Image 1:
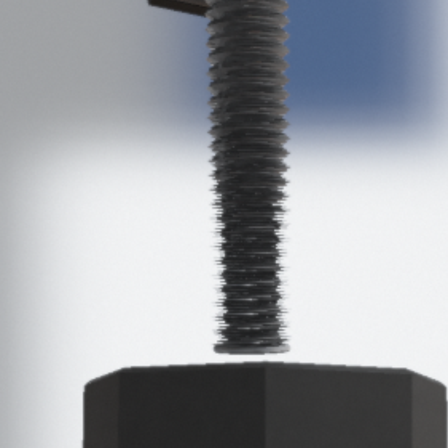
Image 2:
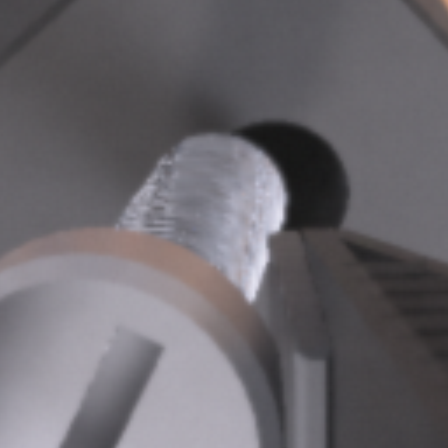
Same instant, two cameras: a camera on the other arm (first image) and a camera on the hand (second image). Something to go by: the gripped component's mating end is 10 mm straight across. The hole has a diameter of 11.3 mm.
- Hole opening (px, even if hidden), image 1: (243, 382)
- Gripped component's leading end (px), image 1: (251, 351)
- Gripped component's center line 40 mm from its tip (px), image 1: (247, 8)
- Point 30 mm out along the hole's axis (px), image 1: (244, 146)
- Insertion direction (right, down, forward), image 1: [0.00, 1.00, -0.07]
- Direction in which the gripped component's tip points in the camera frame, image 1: [0.01, 0.99, 0.13]
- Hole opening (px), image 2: (273, 193)
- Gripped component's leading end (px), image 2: (217, 198)
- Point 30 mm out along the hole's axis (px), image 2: (314, 347)
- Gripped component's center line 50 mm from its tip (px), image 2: (108, 408)
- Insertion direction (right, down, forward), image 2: [0.01, -0.14, 0.99]
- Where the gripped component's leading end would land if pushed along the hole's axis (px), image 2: (214, 184)
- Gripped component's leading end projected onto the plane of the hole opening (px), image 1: (251, 378)
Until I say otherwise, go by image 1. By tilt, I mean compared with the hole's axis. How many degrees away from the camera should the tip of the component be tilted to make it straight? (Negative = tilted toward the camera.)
-11°
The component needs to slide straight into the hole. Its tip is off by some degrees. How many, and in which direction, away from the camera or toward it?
11 degrees, away from the camera.
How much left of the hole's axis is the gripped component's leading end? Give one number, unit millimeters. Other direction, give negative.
-1.1
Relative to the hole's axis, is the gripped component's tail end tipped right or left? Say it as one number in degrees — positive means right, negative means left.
-1
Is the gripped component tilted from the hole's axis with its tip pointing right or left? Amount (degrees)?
Right, 1°
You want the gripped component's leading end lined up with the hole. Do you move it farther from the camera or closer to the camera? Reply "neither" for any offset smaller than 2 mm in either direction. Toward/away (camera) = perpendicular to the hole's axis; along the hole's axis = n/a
Farther
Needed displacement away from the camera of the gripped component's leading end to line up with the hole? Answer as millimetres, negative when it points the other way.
4.3
